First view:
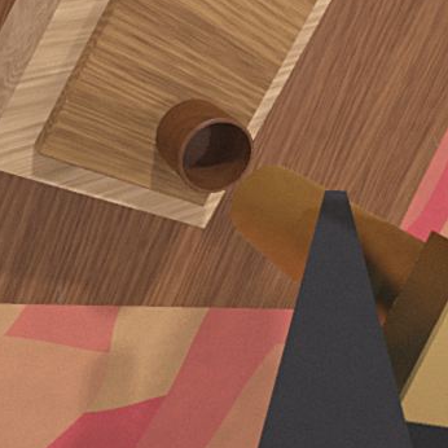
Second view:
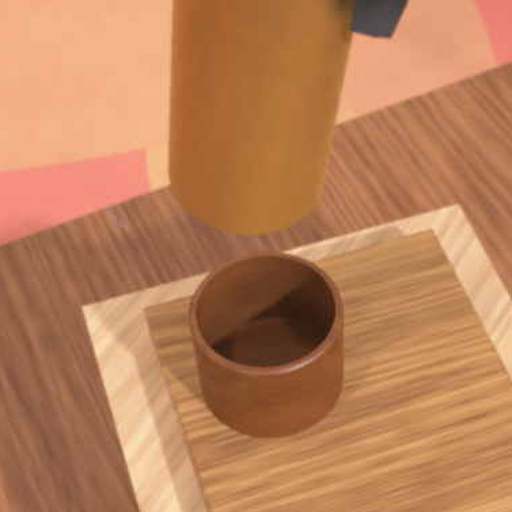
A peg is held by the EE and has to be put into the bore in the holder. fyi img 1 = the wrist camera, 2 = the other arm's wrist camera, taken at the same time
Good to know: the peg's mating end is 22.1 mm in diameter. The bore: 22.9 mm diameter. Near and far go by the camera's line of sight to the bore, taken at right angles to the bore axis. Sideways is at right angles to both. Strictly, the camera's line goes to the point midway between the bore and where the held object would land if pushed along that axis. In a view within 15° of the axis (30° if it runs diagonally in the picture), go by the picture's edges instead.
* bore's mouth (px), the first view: (218, 156)
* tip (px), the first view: (269, 204)
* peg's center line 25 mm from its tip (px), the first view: (318, 238)
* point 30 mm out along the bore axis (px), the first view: (265, 198)
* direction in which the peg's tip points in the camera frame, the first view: [-0.56, -0.27, 0.78]
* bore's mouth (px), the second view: (265, 309)
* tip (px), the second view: (246, 172)
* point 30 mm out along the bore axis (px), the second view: (254, 183)
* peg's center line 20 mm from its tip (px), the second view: (257, 71)
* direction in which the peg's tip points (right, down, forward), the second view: [-0.14, 0.54, 0.83]
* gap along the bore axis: 31.9 mm
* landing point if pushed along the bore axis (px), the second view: (260, 307)
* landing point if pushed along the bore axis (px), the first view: (218, 159)
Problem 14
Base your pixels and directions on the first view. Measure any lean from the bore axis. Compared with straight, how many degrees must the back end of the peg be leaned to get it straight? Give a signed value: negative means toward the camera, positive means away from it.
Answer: +8°
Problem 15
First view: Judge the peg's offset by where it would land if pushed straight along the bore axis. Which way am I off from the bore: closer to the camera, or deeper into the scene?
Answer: Deeper into the scene.
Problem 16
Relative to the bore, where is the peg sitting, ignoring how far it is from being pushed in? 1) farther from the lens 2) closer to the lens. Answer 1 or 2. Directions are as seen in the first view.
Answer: 1
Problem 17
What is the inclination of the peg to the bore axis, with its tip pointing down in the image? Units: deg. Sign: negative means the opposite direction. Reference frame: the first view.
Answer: 4
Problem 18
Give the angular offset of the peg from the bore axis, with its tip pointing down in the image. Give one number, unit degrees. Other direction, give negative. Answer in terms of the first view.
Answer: 4
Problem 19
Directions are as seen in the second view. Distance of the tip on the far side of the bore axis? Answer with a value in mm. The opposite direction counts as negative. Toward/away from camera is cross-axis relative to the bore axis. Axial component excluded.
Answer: 0.6
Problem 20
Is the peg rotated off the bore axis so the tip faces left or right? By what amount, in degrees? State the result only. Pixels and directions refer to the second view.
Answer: 8° left
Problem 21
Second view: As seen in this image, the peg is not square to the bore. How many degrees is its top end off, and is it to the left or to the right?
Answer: 8 degrees, to the right
